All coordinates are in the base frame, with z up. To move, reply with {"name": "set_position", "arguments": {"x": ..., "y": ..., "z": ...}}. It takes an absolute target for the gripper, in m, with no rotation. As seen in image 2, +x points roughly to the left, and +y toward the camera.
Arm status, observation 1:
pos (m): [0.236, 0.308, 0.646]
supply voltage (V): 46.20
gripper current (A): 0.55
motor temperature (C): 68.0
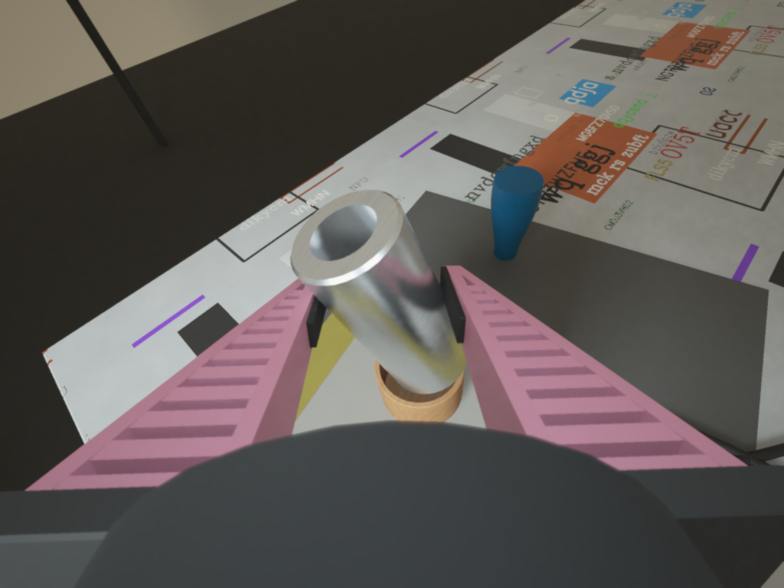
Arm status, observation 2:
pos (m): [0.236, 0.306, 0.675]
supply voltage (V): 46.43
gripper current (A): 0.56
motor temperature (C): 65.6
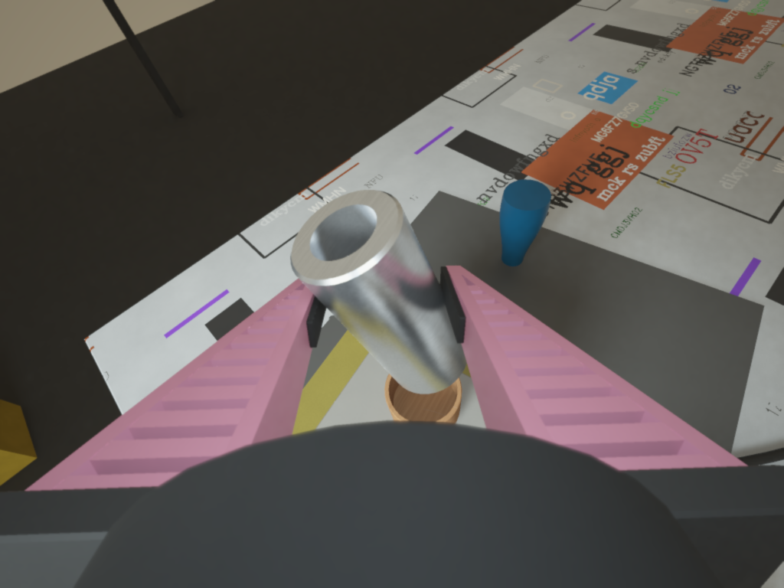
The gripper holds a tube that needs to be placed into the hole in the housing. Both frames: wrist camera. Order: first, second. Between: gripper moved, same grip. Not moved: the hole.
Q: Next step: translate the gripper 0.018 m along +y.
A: {"name": "set_position", "arguments": {"x": 0.236, "y": 0.324, "z": 0.675}}

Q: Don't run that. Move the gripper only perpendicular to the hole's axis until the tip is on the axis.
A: {"name": "set_position", "arguments": {"x": 0.240, "y": 0.306, "z": 0.675}}
